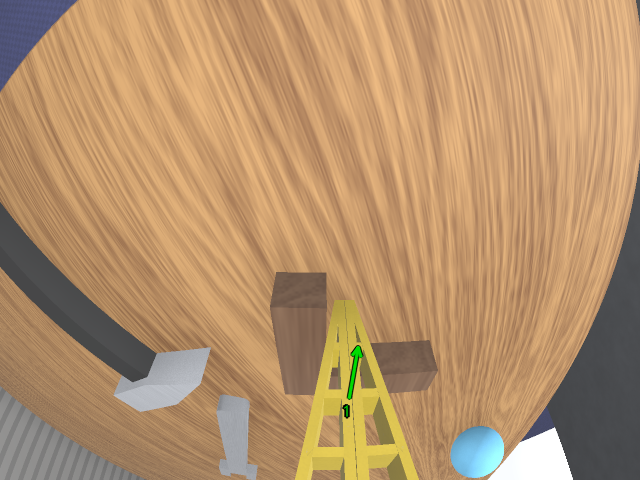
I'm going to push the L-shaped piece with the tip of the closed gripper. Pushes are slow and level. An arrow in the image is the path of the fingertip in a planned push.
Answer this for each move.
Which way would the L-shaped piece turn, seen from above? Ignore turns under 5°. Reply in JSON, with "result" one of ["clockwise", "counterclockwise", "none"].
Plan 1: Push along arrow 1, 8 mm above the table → {"result": "counterclockwise"}
